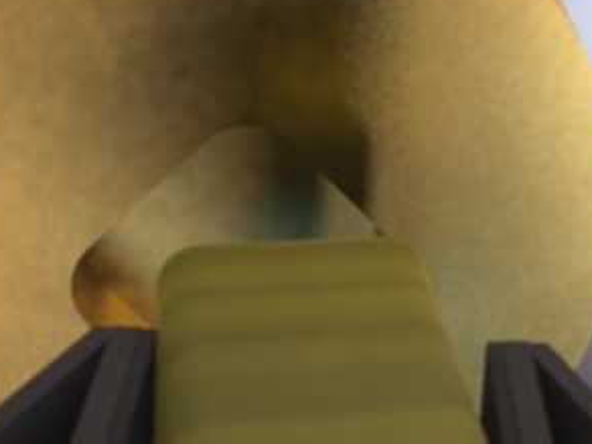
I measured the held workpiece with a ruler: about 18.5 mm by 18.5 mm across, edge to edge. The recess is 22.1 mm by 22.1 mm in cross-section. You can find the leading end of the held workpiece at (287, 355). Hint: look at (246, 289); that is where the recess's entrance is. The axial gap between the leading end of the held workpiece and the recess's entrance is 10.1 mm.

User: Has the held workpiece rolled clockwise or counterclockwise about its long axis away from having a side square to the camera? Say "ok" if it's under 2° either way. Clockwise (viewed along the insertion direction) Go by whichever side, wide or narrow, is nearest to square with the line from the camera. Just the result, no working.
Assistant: Clockwise
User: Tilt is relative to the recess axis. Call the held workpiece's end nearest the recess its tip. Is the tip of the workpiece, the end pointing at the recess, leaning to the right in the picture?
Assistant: No
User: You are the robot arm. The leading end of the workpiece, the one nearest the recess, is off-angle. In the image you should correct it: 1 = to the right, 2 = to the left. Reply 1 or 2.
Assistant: 1
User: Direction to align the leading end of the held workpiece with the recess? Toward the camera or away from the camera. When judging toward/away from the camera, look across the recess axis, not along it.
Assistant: Away
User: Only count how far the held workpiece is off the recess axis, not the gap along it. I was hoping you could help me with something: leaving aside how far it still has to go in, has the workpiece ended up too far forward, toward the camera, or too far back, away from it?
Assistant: forward
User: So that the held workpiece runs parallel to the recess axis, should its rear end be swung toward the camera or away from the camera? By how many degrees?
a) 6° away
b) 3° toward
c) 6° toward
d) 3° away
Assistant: b
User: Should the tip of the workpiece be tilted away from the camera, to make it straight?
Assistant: Yes
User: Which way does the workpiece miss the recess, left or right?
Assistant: right
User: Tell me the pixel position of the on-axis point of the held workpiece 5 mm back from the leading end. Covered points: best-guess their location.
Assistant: (295, 403)
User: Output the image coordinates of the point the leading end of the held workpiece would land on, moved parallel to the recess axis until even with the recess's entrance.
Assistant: (296, 278)
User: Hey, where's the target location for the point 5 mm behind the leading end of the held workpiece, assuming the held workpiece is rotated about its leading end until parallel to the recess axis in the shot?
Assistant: (282, 400)
